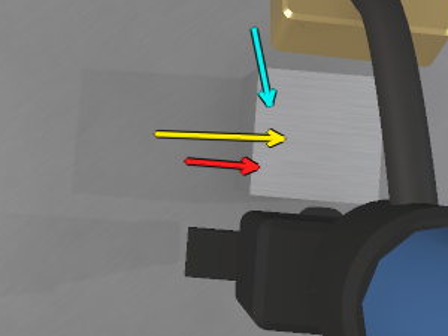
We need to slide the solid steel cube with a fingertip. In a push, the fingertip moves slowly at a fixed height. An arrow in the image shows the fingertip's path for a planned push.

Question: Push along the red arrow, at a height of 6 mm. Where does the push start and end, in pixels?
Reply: From [187, 161] to [255, 166]

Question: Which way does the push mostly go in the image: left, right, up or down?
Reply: right

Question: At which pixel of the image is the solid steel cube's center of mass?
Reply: [305, 137]

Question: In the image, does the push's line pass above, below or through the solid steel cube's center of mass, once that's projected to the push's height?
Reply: Below it

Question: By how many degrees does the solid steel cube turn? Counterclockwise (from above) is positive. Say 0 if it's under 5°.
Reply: 10
